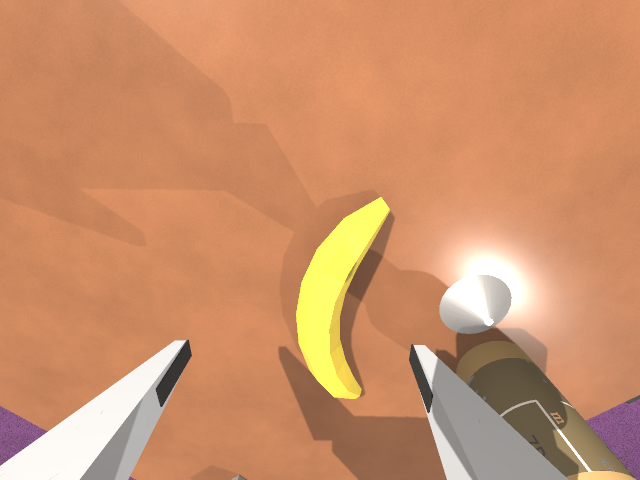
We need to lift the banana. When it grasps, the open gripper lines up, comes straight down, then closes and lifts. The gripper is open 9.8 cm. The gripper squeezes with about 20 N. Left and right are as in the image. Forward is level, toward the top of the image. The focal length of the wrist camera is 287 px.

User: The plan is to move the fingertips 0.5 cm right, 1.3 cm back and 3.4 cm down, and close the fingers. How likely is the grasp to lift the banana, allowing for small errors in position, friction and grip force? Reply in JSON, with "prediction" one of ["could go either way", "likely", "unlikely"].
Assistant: {"prediction": "could go either way"}

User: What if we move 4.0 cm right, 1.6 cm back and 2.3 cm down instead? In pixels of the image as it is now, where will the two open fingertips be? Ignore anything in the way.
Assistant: (287, 341) and (469, 344)

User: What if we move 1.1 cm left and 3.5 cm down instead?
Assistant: (199, 302) and (373, 305)

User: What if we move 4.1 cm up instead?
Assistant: (134, 440) and (445, 448)

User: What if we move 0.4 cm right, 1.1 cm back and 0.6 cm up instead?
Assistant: (196, 377) and (419, 381)

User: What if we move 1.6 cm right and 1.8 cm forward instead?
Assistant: (220, 315) and (453, 319)

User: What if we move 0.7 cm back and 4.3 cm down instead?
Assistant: (224, 304) and (388, 307)
